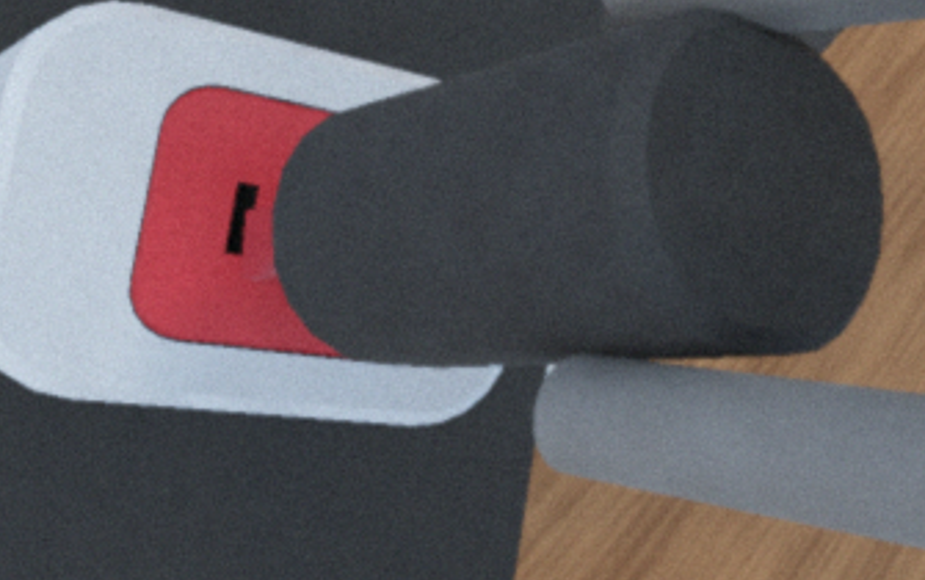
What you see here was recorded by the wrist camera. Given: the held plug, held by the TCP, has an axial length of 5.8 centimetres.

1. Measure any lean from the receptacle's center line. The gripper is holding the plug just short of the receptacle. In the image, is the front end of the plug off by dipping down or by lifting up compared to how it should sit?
down

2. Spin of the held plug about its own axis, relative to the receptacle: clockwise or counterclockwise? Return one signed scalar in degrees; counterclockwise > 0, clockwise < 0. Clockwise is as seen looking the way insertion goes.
2

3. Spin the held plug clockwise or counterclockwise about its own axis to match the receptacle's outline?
clockwise

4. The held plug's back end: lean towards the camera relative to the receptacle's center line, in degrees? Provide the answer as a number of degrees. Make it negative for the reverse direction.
-10

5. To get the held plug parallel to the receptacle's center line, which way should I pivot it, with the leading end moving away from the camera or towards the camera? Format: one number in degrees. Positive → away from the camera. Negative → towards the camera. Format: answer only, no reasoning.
10

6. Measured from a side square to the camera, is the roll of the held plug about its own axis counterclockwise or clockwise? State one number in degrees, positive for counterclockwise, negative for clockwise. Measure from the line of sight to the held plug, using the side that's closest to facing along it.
-15

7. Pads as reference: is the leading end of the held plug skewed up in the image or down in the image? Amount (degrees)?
down, 6 deg

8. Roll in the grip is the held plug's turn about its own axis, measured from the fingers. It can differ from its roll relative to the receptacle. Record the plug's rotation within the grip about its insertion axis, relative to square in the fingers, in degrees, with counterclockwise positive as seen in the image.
+2°

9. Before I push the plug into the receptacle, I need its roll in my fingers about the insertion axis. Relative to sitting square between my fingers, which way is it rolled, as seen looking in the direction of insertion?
Counterclockwise
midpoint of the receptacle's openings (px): (307, 230)
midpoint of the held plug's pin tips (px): (310, 254)
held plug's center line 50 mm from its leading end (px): (685, 195)
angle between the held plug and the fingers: 7 deg
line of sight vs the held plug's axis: 30 deg
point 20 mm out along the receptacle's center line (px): (388, 232)
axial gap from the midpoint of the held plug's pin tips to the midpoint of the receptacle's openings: 2.2 mm
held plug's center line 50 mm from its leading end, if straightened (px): (580, 274)
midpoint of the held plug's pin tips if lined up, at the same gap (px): (314, 230)
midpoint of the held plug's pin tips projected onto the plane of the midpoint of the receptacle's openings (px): (303, 253)
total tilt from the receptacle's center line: 12 deg
